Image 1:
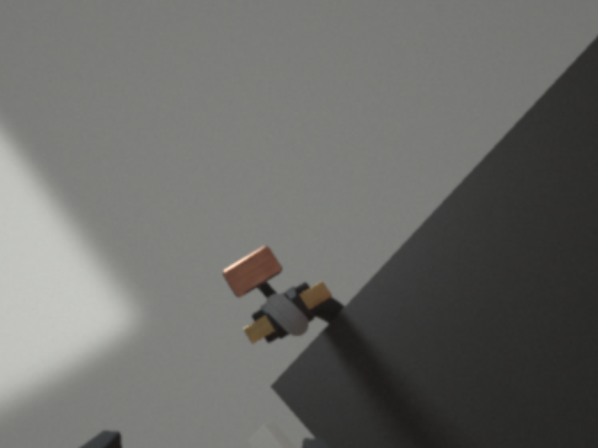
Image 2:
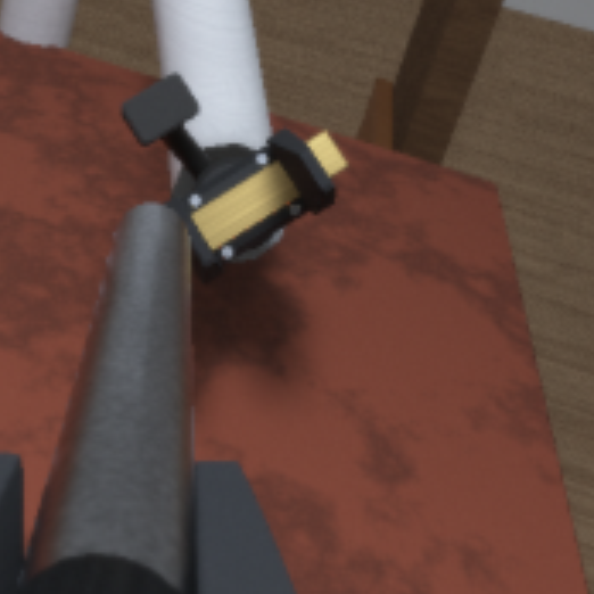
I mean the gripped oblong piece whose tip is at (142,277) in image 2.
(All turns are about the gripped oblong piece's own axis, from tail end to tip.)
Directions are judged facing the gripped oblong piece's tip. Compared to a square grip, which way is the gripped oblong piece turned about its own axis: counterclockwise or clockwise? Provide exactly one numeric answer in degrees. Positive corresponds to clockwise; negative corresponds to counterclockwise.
-13.7
